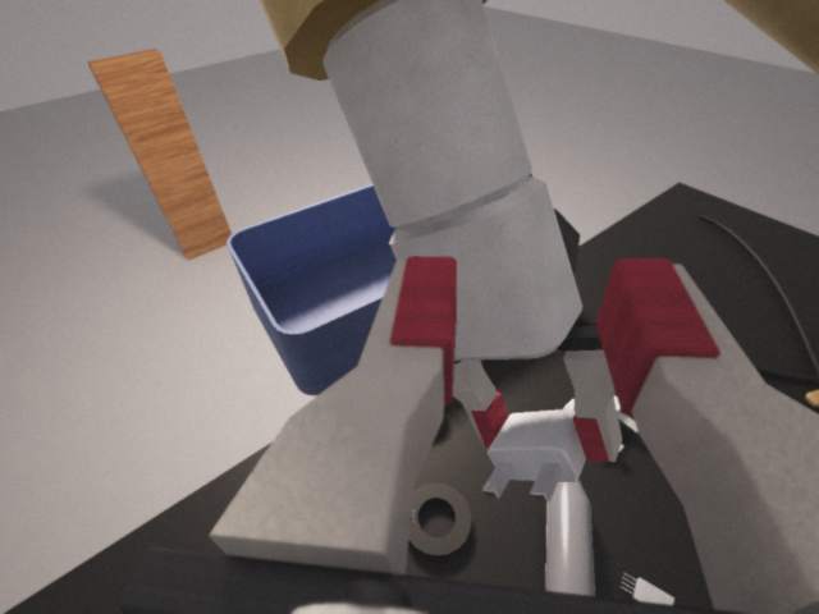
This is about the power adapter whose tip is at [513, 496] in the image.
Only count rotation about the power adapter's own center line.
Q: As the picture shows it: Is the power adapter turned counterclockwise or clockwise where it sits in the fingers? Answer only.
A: Counterclockwise
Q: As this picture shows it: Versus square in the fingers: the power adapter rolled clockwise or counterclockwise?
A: Counterclockwise
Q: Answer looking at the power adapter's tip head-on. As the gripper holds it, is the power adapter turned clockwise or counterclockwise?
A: Counterclockwise
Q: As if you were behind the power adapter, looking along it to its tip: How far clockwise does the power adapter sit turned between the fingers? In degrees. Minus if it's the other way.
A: +9
